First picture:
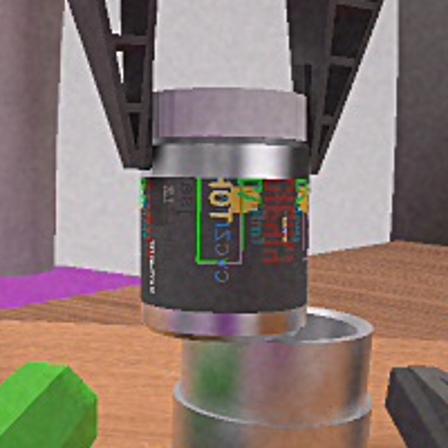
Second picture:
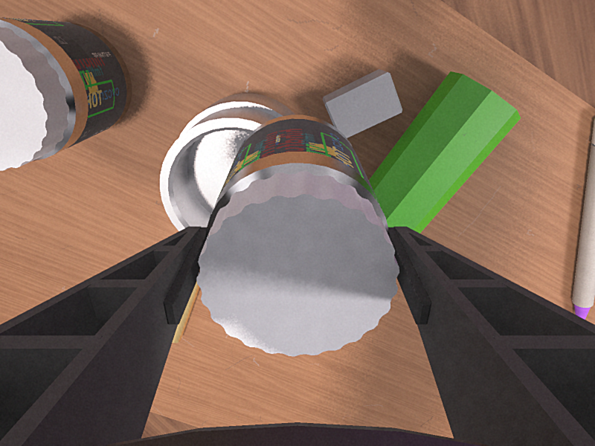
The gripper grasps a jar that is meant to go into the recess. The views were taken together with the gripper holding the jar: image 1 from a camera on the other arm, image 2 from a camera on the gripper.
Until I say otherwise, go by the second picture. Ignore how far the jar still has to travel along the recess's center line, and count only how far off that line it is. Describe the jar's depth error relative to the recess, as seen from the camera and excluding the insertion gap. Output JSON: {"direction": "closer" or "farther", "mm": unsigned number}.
{"direction": "closer", "mm": 13}

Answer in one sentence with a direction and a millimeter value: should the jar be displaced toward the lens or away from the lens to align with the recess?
It should be displaced 13 mm away from the lens.

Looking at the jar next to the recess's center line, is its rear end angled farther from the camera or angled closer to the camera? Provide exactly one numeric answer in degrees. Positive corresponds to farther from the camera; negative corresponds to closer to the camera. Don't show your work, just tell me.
2

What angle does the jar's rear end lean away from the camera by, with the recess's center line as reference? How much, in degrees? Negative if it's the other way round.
2

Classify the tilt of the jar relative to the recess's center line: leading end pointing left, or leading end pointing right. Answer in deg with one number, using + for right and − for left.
-1

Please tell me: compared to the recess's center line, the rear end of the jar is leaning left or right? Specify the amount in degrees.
right, 1°

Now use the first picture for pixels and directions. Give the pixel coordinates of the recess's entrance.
(277, 320)

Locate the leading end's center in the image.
(223, 327)

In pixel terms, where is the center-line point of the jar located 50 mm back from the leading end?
(225, 144)

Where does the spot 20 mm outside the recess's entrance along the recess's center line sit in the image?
(281, 253)

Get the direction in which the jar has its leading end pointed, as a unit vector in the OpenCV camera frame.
[0.01, 0.98, 0.22]

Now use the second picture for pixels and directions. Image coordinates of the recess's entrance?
(236, 195)

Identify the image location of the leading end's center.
(296, 176)

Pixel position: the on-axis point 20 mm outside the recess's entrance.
(227, 218)

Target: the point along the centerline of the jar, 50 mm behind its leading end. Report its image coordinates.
(297, 251)

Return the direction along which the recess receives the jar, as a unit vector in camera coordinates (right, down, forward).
[0.00, -0.45, 0.89]

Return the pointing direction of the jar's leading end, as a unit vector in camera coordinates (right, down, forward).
[-0.01, -0.48, 0.88]

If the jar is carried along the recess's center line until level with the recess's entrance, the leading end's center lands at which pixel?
(296, 176)

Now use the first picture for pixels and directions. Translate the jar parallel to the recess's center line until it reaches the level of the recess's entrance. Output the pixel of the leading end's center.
(222, 330)

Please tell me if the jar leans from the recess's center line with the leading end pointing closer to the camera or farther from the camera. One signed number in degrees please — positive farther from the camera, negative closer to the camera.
-2
